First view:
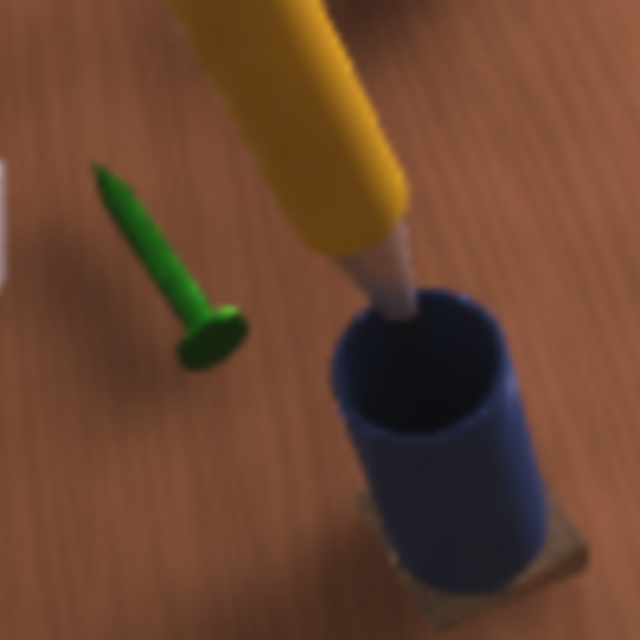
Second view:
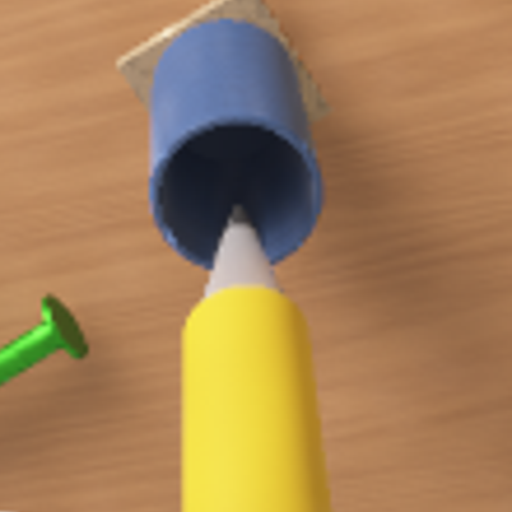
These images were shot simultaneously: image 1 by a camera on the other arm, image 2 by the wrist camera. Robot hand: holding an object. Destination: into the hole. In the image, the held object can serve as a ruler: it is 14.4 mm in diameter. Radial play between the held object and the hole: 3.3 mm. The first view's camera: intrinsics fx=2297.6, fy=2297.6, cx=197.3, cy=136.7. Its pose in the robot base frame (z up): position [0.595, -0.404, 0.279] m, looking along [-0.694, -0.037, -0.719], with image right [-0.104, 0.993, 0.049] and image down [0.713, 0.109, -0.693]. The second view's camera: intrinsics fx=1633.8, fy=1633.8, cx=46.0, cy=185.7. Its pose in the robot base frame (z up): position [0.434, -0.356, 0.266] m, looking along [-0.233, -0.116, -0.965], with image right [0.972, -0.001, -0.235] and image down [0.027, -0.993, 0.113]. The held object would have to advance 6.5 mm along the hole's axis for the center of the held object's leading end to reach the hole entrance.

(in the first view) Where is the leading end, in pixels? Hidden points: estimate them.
(416, 337)
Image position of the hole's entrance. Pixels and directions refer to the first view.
(418, 363)
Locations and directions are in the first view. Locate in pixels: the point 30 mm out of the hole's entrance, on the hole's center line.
(379, 238)
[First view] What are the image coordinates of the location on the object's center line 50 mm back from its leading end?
(297, 107)
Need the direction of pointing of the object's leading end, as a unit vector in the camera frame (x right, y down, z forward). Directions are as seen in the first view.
[0.33, 0.57, 0.75]
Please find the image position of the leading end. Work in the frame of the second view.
(238, 210)
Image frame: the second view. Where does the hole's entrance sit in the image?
(236, 196)
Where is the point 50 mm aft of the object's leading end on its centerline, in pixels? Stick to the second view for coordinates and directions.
(253, 441)
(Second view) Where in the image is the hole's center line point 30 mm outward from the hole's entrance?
(246, 292)
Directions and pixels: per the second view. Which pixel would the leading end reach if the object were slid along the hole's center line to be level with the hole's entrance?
(236, 191)
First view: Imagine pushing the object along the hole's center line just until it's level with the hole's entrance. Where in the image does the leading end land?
(423, 363)
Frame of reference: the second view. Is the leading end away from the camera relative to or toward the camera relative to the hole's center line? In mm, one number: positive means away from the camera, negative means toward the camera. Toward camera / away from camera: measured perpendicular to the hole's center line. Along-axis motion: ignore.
-0.7
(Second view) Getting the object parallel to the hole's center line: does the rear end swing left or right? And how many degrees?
right, 1.2°
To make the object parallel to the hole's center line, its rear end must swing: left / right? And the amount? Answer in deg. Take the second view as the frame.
right, 1.2°
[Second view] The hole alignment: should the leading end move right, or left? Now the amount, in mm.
left, 0.1 mm
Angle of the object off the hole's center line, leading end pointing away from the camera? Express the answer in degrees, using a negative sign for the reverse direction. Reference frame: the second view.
-6.1
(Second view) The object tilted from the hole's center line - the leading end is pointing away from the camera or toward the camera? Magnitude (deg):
toward, 6.1°
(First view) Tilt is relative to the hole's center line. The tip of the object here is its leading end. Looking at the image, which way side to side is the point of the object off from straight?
Right
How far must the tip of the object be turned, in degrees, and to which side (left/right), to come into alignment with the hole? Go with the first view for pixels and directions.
5.7 degrees, left
